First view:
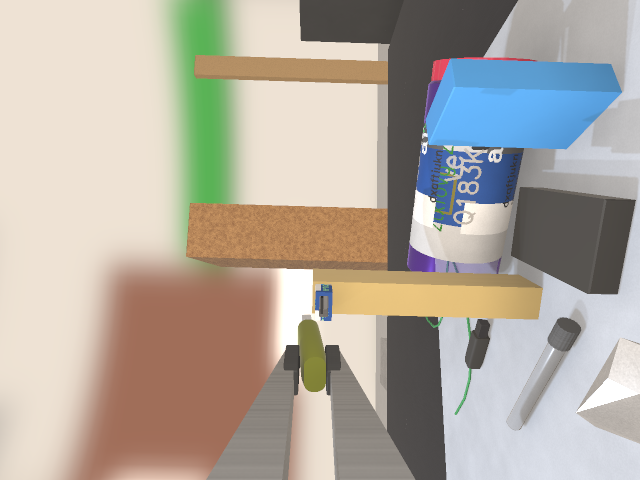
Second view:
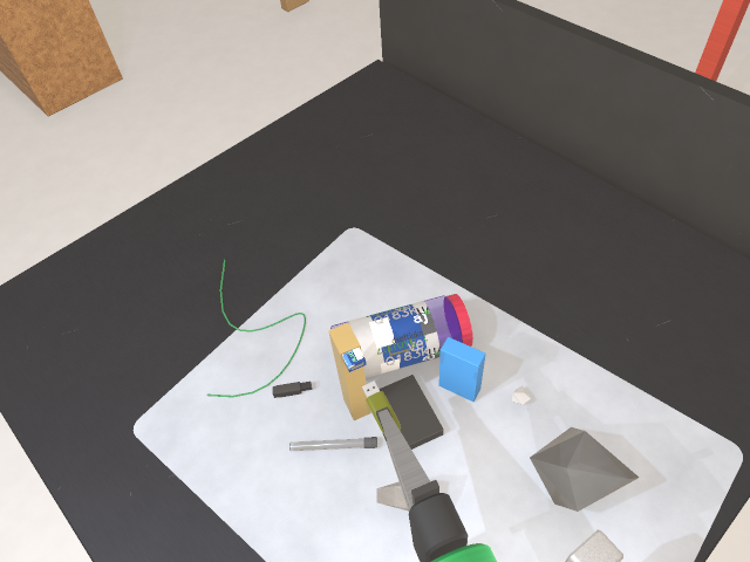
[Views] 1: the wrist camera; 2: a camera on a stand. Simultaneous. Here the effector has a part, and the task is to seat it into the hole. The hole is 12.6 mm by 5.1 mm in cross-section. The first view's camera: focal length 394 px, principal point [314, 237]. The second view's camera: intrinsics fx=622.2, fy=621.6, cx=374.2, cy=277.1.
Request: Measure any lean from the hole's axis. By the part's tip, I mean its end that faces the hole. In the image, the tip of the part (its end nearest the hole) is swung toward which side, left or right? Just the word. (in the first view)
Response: left
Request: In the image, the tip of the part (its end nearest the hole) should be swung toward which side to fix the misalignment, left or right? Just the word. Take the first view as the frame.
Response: right
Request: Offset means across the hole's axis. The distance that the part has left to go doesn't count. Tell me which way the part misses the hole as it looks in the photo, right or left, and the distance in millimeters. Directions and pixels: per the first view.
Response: Left, 9.4 millimeters
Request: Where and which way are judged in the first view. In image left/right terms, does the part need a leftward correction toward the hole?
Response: No
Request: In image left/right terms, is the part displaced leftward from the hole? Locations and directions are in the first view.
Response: Yes
